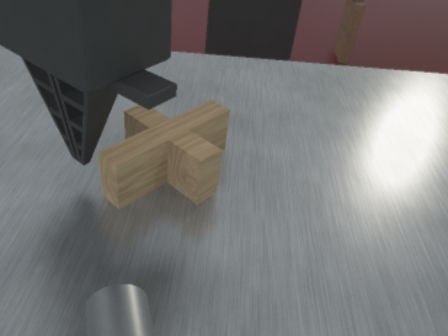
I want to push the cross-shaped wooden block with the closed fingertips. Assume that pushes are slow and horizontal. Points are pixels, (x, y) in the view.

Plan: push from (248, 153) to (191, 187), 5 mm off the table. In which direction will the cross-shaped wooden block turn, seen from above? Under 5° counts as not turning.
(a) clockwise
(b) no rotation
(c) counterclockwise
a
